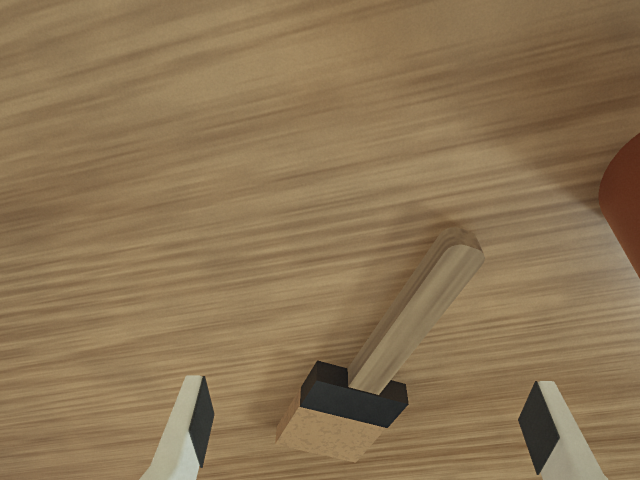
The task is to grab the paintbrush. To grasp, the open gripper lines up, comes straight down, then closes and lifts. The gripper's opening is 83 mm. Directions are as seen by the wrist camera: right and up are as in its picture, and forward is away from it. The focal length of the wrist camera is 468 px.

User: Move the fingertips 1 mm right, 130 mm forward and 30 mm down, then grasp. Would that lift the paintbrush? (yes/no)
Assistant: yes

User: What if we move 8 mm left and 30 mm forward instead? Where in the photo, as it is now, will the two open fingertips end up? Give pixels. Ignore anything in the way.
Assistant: (207, 365) and (460, 369)
